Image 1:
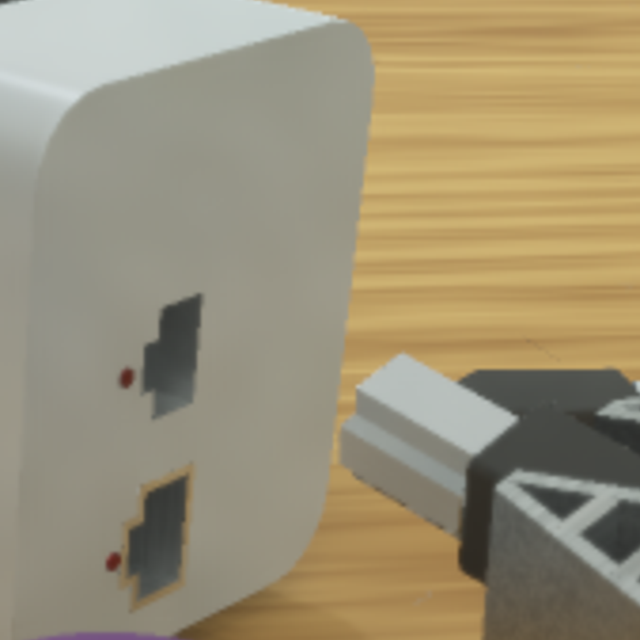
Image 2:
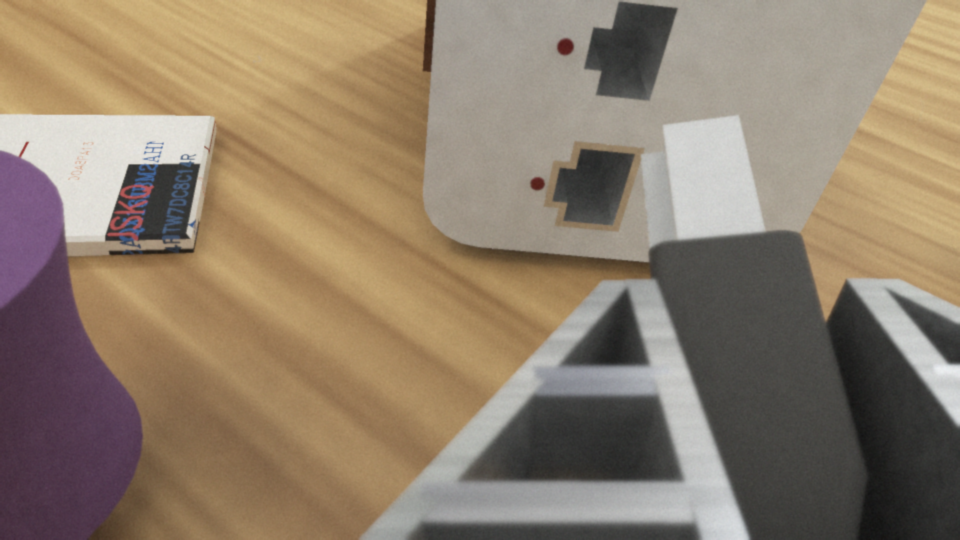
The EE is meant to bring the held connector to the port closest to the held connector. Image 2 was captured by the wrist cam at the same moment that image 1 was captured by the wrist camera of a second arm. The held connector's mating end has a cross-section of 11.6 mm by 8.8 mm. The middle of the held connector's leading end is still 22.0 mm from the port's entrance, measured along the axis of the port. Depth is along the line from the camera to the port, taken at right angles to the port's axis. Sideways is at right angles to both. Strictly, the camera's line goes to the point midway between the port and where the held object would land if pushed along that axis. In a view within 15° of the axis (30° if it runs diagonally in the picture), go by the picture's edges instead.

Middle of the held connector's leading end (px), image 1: (374, 414)
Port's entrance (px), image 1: (177, 356)
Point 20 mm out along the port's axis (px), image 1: (340, 410)
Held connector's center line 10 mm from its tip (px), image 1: (456, 461)
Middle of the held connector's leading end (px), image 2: (700, 164)
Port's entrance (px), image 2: (634, 53)
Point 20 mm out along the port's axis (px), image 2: (666, 144)
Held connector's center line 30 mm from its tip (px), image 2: (749, 457)
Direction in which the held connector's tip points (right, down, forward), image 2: [0.08, -0.79, 0.61]
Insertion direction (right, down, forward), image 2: [0.01, -0.67, 0.74]
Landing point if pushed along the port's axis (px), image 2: (659, 61)
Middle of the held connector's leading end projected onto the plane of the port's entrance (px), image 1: (195, 354)
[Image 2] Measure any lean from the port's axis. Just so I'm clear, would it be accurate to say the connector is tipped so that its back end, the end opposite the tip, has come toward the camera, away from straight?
No
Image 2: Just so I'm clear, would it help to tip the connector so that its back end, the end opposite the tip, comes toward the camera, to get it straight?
Yes
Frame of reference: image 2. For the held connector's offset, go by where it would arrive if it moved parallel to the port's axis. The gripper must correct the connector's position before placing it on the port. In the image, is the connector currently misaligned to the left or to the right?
To the right
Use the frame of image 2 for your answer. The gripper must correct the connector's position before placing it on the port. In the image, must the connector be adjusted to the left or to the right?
To the left
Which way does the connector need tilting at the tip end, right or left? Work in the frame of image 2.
Left
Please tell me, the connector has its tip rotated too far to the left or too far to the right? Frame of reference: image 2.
Too far to the right.
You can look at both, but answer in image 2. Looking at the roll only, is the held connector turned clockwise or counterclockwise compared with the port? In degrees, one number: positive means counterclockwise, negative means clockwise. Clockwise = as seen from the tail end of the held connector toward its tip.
19.7
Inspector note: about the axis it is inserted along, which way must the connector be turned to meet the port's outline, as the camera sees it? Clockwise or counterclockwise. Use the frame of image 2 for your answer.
clockwise
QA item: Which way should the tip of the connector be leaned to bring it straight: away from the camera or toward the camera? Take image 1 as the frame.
The tip should be leaned 1.6° away from the camera.
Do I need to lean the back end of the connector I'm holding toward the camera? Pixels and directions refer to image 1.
Yes.
